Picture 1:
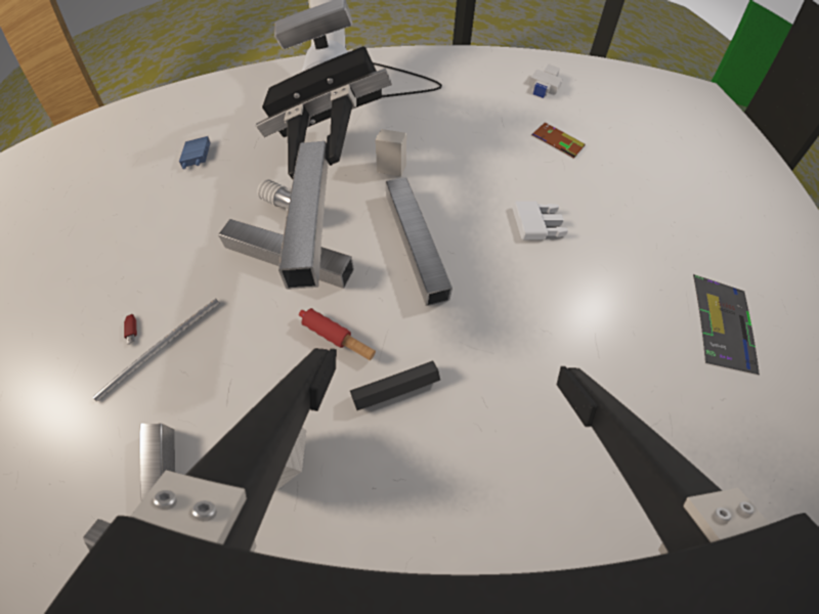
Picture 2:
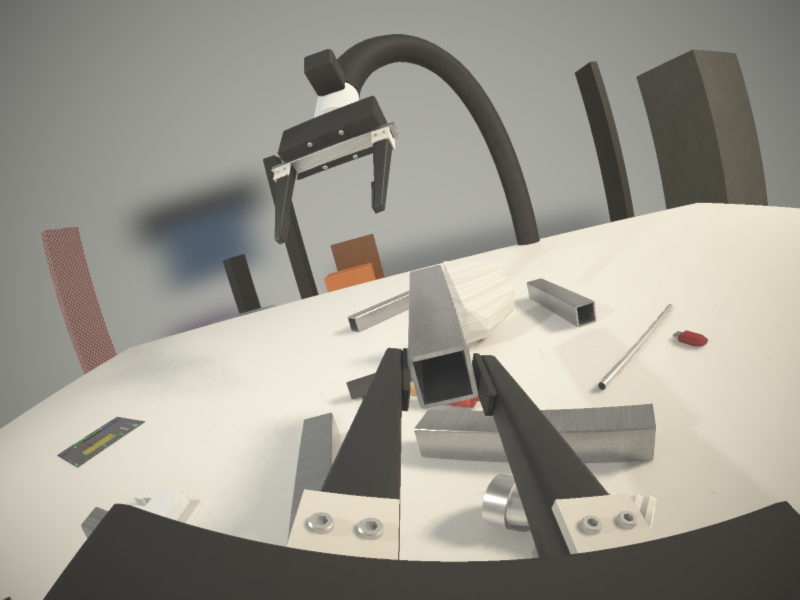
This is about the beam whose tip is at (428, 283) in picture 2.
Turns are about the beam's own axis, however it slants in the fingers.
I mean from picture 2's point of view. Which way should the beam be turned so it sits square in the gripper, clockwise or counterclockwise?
clockwise

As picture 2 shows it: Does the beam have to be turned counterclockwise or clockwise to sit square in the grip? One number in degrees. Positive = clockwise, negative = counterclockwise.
+20

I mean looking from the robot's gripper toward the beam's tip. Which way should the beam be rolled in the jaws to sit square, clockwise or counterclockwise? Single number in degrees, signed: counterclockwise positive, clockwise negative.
-20

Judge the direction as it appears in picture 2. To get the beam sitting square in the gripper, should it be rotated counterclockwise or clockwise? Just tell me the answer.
clockwise

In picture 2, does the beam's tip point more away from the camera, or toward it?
away
